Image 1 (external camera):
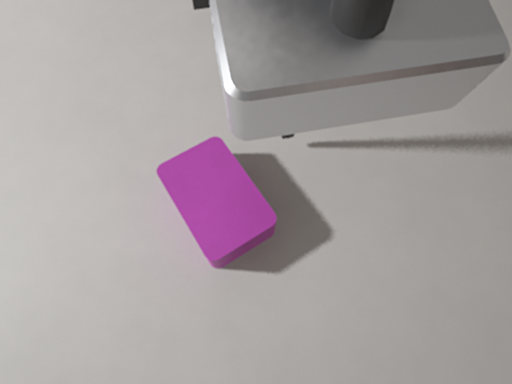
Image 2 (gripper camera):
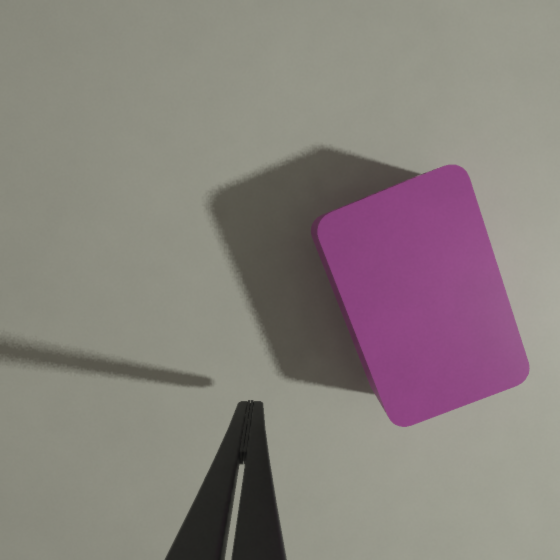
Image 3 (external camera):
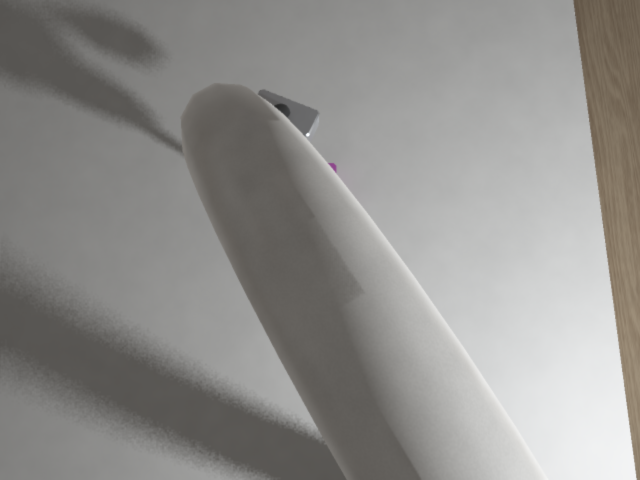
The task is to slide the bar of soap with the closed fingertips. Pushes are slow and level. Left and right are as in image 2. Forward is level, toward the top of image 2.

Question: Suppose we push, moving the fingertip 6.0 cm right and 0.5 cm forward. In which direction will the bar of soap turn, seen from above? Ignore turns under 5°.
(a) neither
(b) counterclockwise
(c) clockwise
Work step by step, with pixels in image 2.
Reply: The push goes from (250, 405) to (413, 390).
In image 2, it goes mostly right.
The center of mass is at (413, 296).
The push's line passes below the center of mass.
Pushing right, below the center of mass, turns it counterclockwise.
Answer: b
